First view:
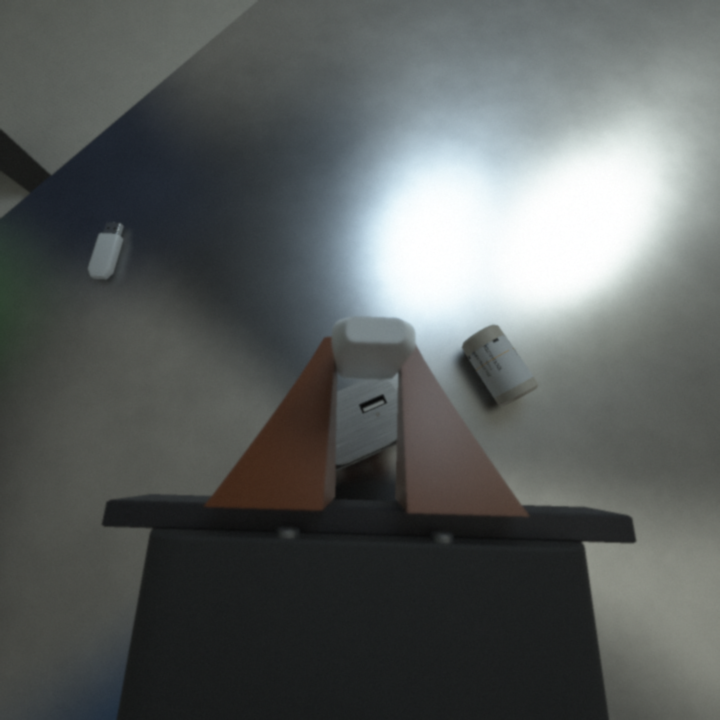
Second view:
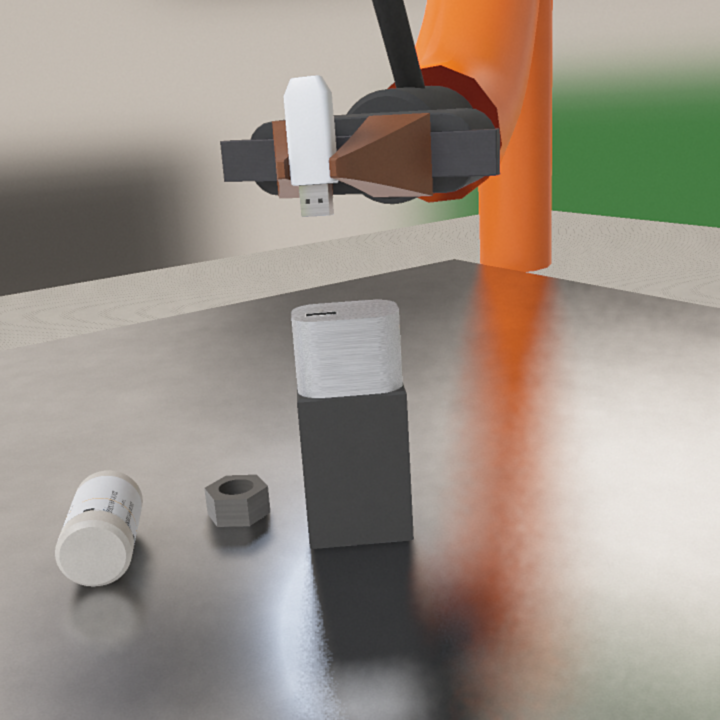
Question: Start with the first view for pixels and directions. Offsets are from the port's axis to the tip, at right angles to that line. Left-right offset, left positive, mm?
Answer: 3.3 mm

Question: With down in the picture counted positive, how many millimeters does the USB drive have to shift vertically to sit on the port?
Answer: 3.9 mm

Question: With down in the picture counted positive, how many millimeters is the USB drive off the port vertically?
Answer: -3.9 mm

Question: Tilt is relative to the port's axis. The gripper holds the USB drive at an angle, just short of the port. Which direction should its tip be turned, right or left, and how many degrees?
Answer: Right, 2 degrees

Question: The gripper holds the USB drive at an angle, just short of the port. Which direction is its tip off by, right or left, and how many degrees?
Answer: Left, 2 degrees

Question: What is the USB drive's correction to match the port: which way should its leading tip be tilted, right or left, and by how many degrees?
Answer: Right, 2 degrees

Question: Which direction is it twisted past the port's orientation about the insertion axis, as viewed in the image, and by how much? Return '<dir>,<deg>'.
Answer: clockwise,25

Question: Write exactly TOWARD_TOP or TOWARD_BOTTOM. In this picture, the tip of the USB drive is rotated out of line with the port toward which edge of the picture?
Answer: TOWARD_TOP

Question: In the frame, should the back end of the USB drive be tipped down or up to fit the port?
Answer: up

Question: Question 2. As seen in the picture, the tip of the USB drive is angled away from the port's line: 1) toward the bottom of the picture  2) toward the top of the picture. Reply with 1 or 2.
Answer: 2
